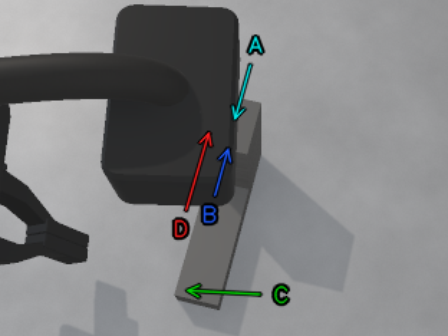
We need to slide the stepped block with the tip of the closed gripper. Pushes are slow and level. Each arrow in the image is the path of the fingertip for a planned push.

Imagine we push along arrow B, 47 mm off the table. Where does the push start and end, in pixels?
From (214, 195) to (227, 149)

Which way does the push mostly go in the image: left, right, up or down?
up

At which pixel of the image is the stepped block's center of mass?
(225, 185)

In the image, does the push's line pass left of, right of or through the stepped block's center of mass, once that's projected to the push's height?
Through it

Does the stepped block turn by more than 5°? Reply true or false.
false
